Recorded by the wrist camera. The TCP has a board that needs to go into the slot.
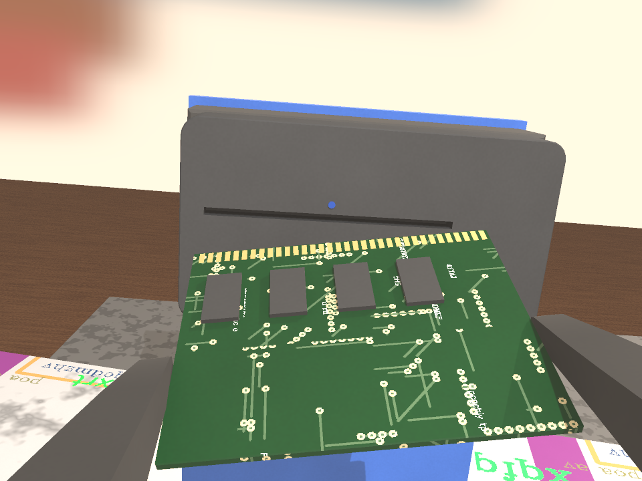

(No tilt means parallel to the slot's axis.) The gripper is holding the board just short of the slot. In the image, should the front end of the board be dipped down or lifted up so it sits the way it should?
down
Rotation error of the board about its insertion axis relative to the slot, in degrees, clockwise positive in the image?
-9.2
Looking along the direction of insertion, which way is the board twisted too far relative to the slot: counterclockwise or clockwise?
counterclockwise
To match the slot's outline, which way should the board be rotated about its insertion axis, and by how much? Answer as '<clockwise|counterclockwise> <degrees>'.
clockwise 9.2
